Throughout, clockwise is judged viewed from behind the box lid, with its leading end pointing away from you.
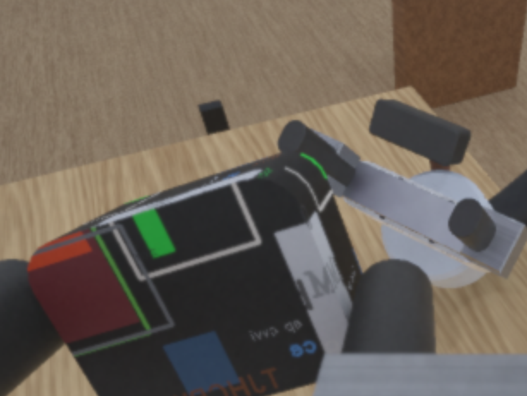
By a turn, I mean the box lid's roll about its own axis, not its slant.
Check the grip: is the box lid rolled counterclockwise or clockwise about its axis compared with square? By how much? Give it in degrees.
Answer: 17 degrees counterclockwise

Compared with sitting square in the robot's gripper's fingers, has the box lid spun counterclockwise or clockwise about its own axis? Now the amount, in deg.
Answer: 17 degrees counterclockwise
